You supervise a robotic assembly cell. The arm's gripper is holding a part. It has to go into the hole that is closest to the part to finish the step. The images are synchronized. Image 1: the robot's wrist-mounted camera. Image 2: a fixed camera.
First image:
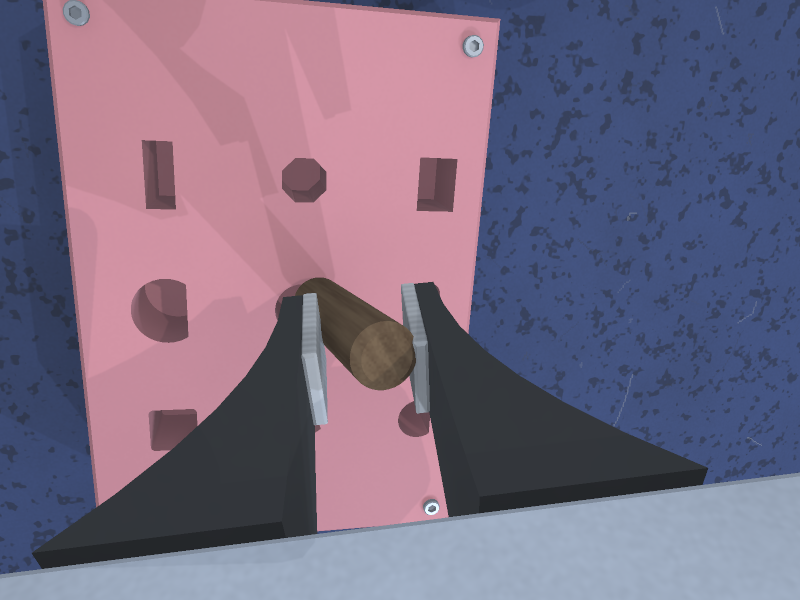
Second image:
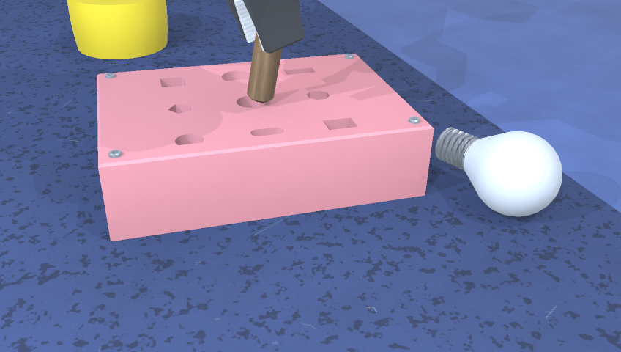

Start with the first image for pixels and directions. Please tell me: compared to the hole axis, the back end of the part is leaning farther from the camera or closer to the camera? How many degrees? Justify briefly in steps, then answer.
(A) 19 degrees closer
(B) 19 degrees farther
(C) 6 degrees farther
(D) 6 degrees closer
Tip at [317, 301]
30 mm back along its center line: [358, 335]
If it were straight, that would be at [331, 359]
The difference has a component of 16.4 px closer to the camera
At about 5.62 px/mm, that's 16.4 / 5.62 = 2.9 mm
Its back end leans asin(2.9 / 30) = 6° that way, so its tip points farther from the camera
Answer: D

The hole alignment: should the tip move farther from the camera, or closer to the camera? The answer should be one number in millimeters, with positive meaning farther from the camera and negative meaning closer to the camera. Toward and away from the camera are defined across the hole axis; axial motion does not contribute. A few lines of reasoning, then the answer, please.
The first image: tip at [317, 301], hole at [302, 310]
The second image: tip at [259, 97], hole at [251, 101]
Let g be the gap along the axis, d the offset away from the first image's camera, and s the offset to the right in the first image
s ≈ 3.3 mm
In the first image it looks -1.3 mm out along the axis: 0.34 g + 0.94 d - 0.04 s = -1.3
In the second image it looks 1.6 mm out along the axis: 0.92 g - 0.16 d - 0.37 s = 1.6
Solving: g = 2.7 mm, d = -2.2 mm
Answer: 2.2

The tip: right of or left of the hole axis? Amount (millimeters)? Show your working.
Tip at [317, 301], hole at [302, 310]
Gap along the axis ≈ 2.7 mm
Pushed straight in, it lands at [316, 297]
Its miss has a component of 16.0 px right
Scale that way ≈ 4.77 px/mm
Offset = 16.0 / 4.77 = 3.4 mm
Answer: 3.4 mm right

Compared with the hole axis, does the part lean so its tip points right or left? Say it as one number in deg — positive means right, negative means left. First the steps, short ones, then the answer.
Tip at [317, 301]
30 mm back along its center line: [358, 335]
If it were straight, that would be at [331, 359]
The difference has a component of 31.5 px right
At about 6.15 px/mm, that's 31.5 / 6.15 = 5.1 mm
Its back end leans asin(5.1 / 30) = 10° that way, so its tip points left
Answer: -10
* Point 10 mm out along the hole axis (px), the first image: [305, 326]
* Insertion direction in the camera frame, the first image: [-0.20, -0.32, 0.93]
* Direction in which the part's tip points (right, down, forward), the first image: [-0.35, -0.18, 0.92]
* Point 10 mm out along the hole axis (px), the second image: [250, 77]
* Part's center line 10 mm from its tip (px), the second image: [263, 74]
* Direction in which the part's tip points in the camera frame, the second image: [-0.19, 0.79, 0.58]
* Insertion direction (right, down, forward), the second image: [-0.02, 0.86, 0.50]
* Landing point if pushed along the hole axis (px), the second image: [260, 103]
